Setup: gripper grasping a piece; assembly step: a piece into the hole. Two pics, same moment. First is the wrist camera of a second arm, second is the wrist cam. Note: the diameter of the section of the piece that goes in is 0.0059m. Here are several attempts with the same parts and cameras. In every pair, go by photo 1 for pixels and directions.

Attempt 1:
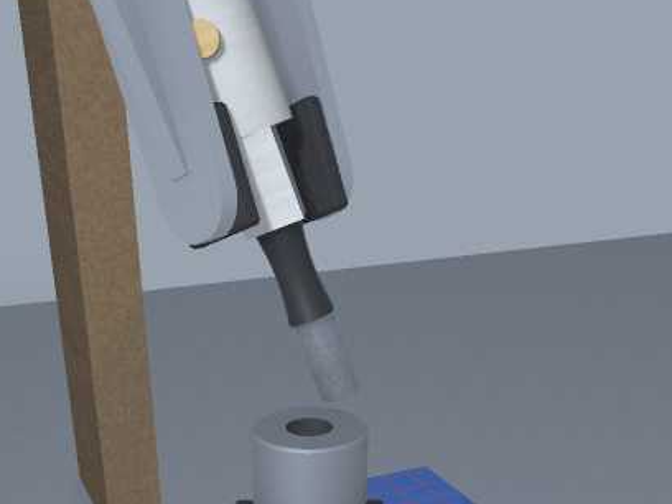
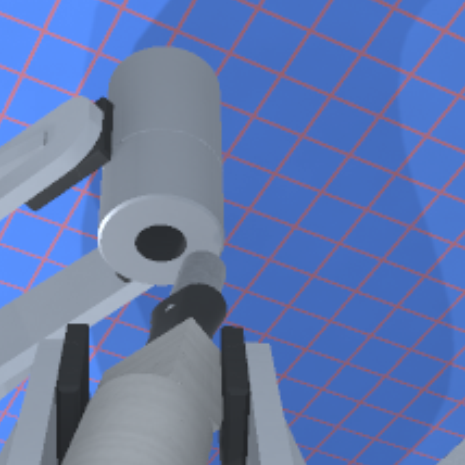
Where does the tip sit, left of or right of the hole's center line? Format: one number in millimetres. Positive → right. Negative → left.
4.5
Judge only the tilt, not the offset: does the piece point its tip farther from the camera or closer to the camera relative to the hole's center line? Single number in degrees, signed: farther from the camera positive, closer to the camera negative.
-5
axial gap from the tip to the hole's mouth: 3.7 mm

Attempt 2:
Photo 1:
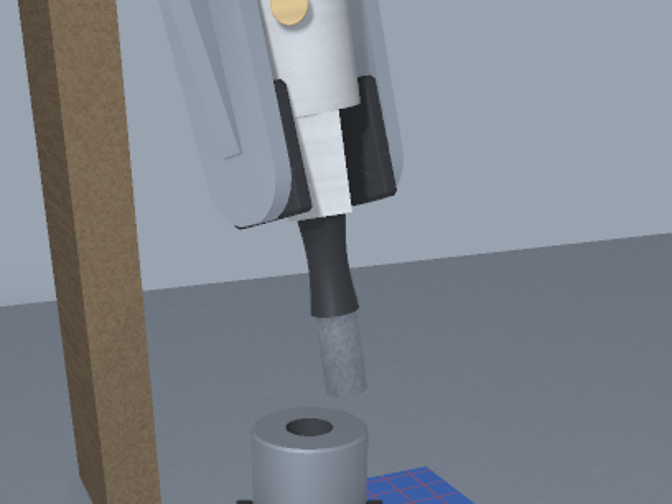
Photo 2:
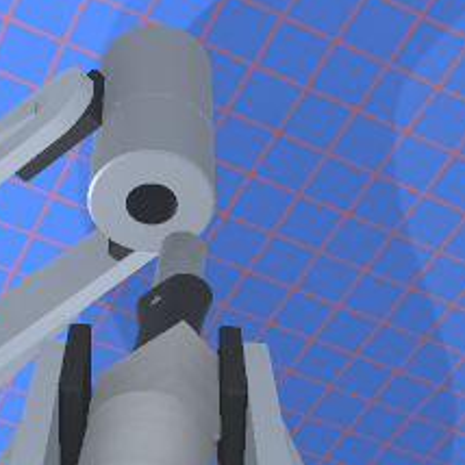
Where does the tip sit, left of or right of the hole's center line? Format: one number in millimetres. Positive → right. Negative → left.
5.2
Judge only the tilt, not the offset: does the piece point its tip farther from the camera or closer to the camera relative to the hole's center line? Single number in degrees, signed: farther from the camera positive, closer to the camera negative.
0
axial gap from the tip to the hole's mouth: 5.1 mm

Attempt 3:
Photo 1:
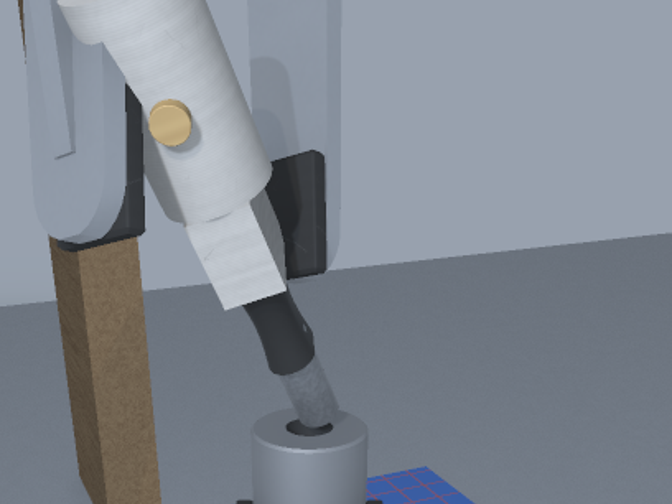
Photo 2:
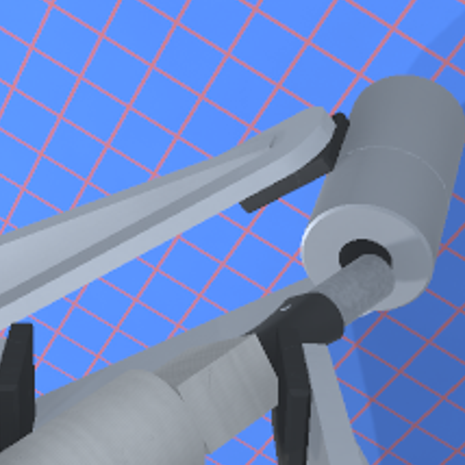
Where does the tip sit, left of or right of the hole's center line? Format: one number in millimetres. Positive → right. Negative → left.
1.4
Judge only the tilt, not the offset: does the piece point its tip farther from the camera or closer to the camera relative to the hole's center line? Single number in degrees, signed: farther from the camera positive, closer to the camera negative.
21
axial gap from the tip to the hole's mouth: 1.7 mm

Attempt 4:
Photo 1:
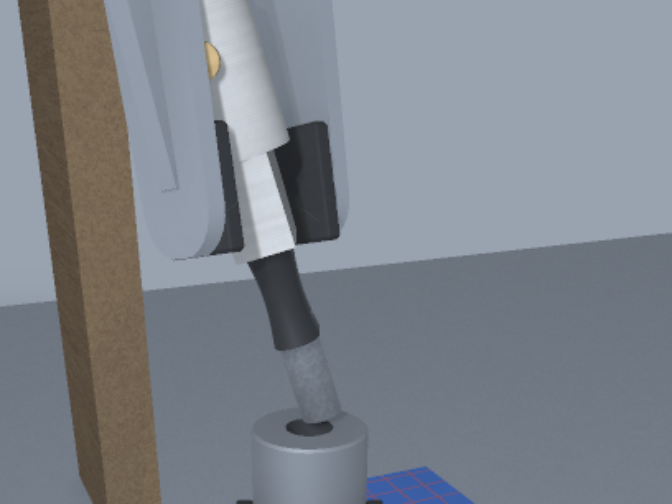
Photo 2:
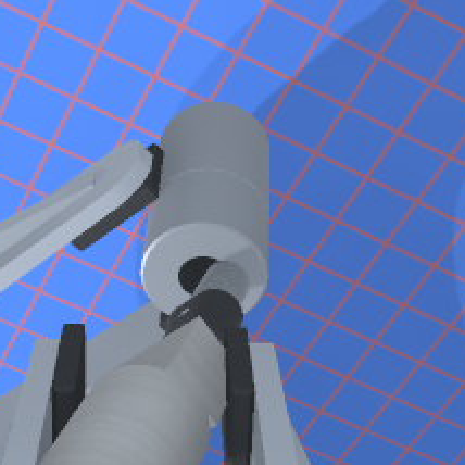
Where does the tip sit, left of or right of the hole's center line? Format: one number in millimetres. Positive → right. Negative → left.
1.8
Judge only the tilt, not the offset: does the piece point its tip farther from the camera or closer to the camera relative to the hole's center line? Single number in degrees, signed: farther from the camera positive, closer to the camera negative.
1
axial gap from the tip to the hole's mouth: 1.0 mm

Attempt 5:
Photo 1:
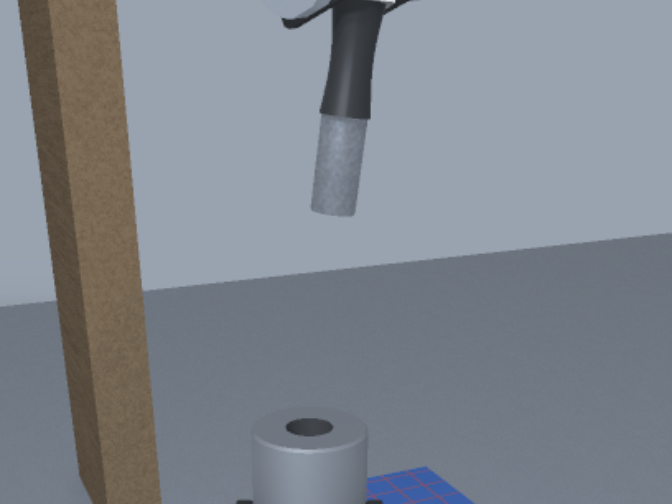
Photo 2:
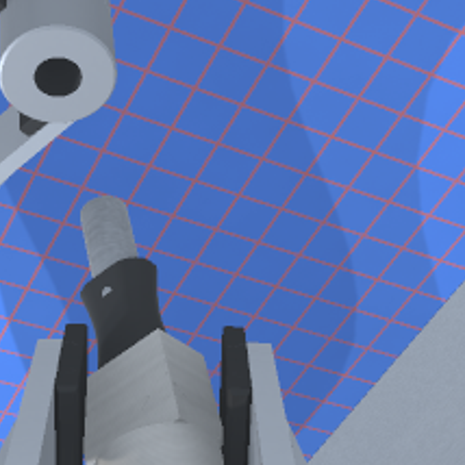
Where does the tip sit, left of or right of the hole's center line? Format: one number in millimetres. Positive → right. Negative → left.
3.1
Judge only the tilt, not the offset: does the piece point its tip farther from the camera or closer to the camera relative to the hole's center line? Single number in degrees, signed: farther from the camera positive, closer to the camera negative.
-2
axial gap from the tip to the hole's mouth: 28.8 mm
